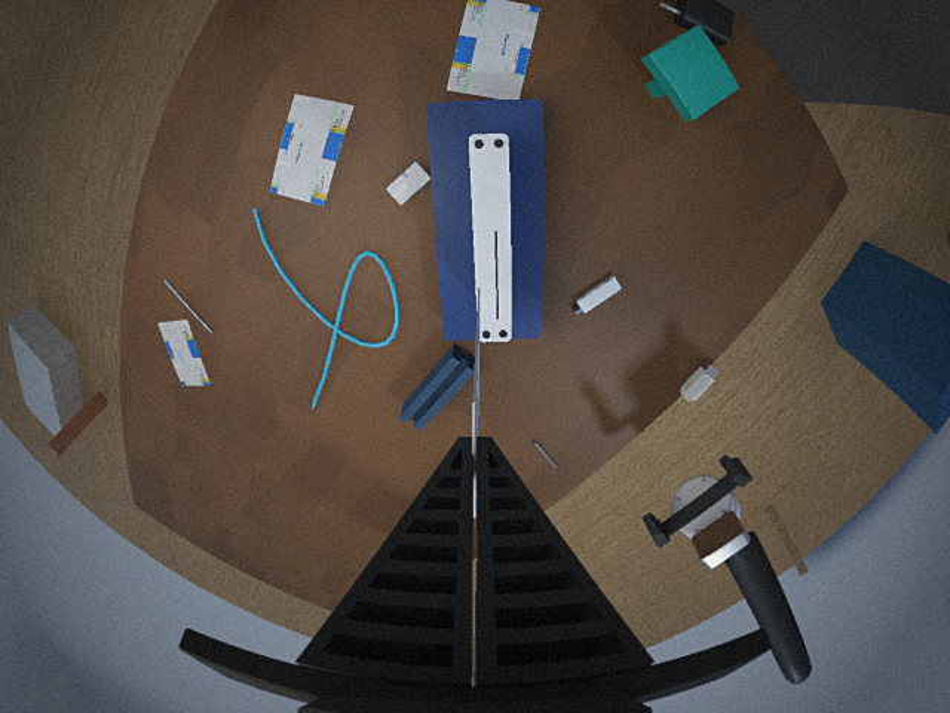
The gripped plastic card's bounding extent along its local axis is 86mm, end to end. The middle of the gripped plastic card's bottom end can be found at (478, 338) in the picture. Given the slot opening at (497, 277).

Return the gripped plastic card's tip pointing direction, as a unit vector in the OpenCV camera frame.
[0.02, -0.52, 0.85]

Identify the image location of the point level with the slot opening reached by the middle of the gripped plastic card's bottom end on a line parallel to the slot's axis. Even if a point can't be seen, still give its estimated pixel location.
(478, 306)

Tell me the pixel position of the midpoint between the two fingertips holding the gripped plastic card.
(475, 447)

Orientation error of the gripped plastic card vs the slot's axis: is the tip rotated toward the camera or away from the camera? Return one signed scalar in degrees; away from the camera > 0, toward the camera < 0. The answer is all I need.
-1.3

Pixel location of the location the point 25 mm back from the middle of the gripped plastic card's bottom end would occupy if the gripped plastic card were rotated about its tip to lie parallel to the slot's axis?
(478, 364)

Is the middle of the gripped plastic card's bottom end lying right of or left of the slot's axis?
left

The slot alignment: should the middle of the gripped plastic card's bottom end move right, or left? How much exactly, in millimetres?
11.9 mm right

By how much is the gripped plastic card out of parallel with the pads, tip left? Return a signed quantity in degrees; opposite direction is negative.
-1.4

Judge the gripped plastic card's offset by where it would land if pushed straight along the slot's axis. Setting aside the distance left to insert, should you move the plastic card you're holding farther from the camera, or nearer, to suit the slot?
Nearer

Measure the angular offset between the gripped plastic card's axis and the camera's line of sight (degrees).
28.6

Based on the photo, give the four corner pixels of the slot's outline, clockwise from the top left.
(494, 233), (497, 233), (498, 317), (496, 317)

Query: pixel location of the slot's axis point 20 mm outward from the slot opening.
(498, 288)

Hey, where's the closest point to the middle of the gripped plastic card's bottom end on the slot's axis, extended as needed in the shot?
(501, 304)

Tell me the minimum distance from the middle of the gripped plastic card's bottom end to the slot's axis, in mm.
21.2
